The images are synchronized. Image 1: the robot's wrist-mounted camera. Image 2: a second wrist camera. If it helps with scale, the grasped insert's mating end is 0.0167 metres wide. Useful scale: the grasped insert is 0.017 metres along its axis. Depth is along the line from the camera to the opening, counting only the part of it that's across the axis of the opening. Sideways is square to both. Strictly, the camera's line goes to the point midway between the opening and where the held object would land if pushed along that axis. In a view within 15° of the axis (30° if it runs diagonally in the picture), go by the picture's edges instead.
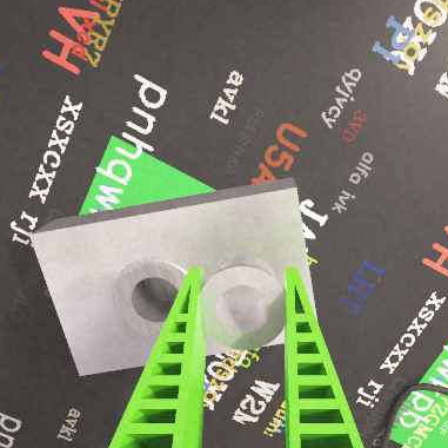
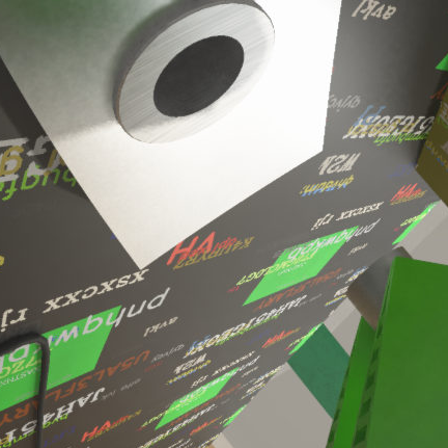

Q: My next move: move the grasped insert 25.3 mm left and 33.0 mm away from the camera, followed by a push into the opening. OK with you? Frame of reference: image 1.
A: Yes. It's already straight, so go ahead.
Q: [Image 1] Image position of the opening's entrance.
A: (155, 300)
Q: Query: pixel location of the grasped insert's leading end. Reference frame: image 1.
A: (246, 283)
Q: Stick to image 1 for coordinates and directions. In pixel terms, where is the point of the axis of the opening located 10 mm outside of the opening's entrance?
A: (149, 311)
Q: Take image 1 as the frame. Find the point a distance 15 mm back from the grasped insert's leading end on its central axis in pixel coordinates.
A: (243, 305)
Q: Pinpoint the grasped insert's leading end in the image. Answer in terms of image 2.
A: (374, 271)
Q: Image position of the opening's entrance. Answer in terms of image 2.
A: (199, 77)
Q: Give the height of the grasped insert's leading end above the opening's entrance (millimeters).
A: 38.6 mm
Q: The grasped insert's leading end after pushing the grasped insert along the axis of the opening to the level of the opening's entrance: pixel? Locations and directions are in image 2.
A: (275, 148)
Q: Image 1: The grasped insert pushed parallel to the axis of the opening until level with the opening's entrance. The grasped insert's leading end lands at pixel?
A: (250, 243)
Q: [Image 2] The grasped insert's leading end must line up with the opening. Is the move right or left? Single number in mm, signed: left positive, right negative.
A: 3.4
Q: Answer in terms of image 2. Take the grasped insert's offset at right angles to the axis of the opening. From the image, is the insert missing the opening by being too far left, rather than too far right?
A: No
